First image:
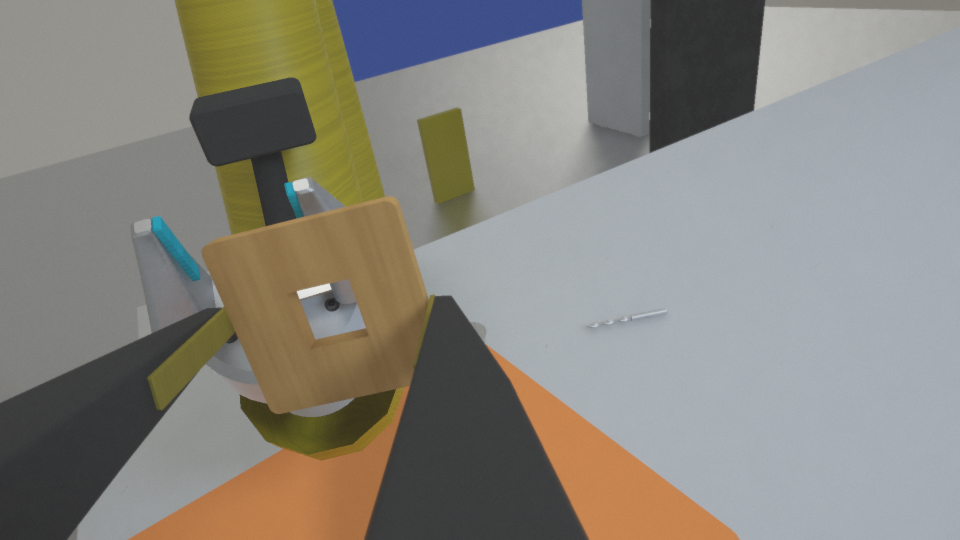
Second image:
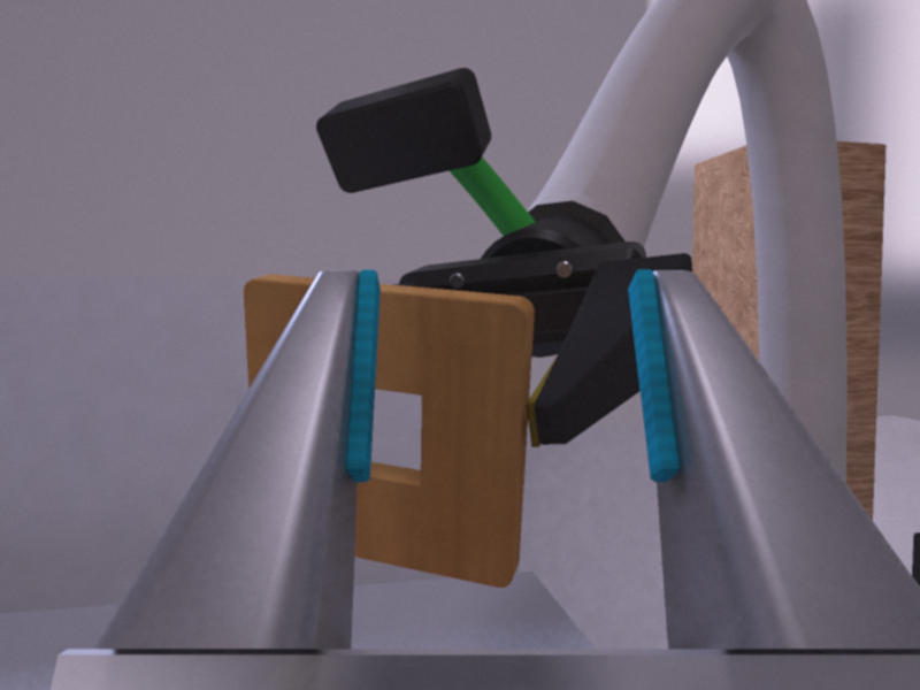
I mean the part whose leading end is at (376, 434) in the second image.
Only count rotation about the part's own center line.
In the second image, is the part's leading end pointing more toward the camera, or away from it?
toward
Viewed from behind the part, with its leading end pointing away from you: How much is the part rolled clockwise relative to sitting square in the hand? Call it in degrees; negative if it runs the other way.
-11
